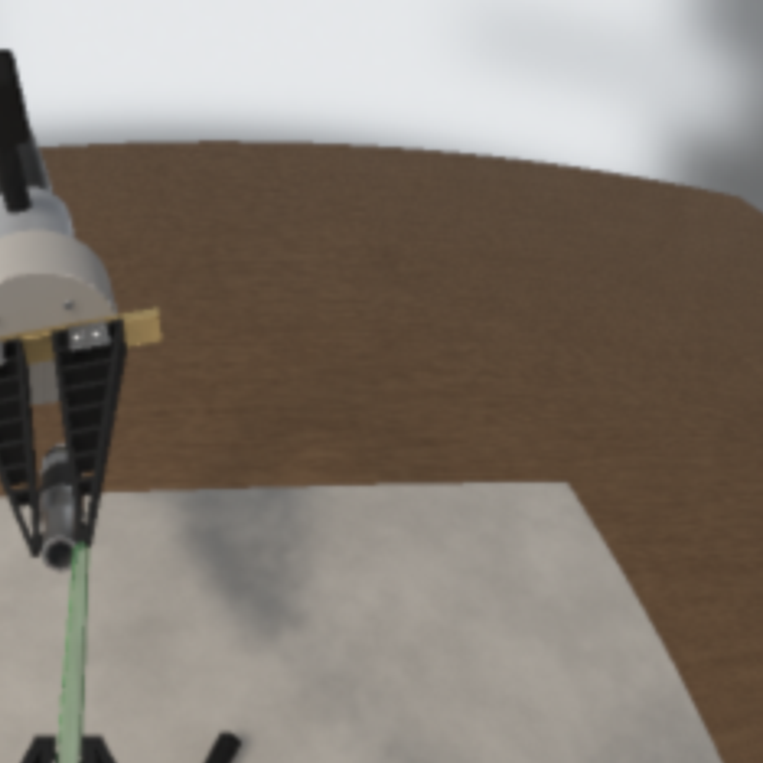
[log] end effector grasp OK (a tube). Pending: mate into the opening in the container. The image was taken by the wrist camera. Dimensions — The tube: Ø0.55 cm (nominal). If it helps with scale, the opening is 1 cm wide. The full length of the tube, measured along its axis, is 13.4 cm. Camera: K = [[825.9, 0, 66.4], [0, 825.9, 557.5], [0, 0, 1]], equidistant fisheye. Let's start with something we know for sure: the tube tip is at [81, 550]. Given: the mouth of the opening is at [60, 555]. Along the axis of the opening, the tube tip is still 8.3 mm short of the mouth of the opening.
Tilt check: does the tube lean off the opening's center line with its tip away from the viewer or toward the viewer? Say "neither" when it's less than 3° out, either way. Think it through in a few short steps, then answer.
Tip at [81, 550]
50 mm back along its center line: [77, 613]
If it were straight, that would be at [83, 617]
The difference has a component of 3.2 px toward the viewer
At about 3.16 px/mm, that's 3.2 / 3.16 = 1.0 mm
Its rear end leans asin(1.0 / 50) = 1° that way, so its tip points away from the viewer
Answer: neither
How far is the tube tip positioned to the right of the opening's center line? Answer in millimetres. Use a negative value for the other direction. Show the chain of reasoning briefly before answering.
Tip at [81, 550], opening at [60, 555]
Gap along the axis ≈ 8.3 mm
Pushed straight in, it lands at [81, 541]
Its miss has a component of 20.5 px to the right
Scale that way ≈ 2.87 px/mm
Offset = 20.5 / 2.87 = 7.1 mm
Answer: 7.1
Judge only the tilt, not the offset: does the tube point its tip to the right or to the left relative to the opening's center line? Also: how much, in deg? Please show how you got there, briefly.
Tip at [81, 550]
50 mm back along its center line: [77, 613]
If it were straight, that would be at [83, 617]
The difference has a component of 6.3 px to the left
At about 3.54 px/mm, that's 6.3 / 3.54 = 1.8 mm
Its rear end leans asin(1.8 / 50) = 2° that way, so its tip points to the right
Answer: Right, 2°
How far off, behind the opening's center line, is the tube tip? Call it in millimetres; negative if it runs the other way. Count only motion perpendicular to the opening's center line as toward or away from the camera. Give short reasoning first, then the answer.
Tip at [81, 550], opening at [60, 555]
Gap along the axis ≈ 8.3 mm
Pushed straight in, it lands at [81, 541]
Its miss has a component of 13.3 px toward the viewer
Scale that way ≈ 2.66 px/mm
Offset = 13.3 / 2.66 = 5.0 mm
Answer: -5.0
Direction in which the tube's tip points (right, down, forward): [0.04, -0.37, 0.93]
